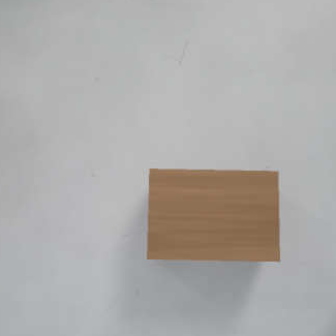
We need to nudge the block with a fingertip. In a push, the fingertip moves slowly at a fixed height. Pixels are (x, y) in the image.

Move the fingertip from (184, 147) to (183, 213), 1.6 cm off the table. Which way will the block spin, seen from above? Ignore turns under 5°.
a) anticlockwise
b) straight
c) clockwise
a
